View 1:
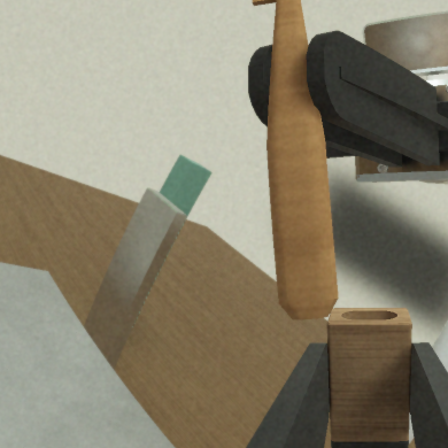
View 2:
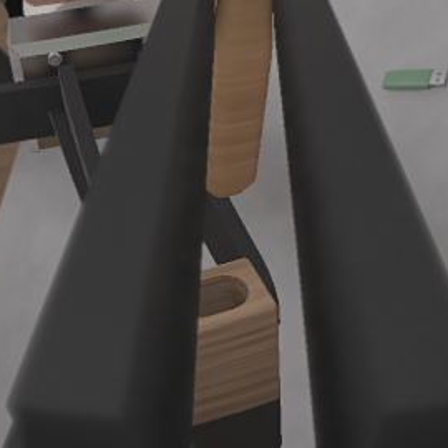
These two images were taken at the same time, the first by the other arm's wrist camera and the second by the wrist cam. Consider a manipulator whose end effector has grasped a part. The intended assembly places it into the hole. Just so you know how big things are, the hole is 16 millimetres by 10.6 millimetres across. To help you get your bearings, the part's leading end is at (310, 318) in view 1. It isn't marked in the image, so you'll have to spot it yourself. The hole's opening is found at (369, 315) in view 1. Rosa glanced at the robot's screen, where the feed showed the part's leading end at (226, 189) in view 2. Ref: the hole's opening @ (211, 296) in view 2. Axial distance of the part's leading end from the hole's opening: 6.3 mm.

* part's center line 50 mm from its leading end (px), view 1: (293, 104)
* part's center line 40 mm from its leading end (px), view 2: (240, 54)
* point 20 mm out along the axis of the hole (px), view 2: (203, 230)
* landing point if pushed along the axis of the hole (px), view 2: (228, 208)
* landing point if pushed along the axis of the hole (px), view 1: (311, 344)
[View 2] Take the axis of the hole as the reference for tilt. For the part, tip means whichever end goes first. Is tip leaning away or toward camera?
away
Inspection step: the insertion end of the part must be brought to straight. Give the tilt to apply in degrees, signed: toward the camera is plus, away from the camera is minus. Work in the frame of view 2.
7.1°
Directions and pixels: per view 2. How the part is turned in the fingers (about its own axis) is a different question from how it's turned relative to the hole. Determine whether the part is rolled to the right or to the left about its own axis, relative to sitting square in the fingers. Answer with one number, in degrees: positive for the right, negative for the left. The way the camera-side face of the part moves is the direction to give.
21.2
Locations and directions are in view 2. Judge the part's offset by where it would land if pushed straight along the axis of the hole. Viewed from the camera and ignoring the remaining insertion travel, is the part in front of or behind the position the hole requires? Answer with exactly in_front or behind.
behind
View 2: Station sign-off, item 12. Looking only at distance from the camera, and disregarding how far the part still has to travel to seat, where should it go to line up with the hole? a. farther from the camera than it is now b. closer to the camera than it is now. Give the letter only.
b
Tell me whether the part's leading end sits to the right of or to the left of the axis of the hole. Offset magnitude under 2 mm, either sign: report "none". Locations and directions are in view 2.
right
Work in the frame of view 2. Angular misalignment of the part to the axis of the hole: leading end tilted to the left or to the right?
left
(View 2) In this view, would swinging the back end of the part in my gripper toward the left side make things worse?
No
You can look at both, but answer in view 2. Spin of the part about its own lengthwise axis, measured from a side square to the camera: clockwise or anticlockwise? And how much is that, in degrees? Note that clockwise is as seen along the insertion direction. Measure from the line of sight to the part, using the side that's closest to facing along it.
anticlockwise, 24.7°
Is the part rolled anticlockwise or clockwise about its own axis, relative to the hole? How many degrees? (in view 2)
anticlockwise, 0.5°
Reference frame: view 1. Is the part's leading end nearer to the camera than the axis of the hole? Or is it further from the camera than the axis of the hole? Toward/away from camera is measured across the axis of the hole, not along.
nearer
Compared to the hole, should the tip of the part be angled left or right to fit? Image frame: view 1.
Left.
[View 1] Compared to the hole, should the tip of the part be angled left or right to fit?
Left.
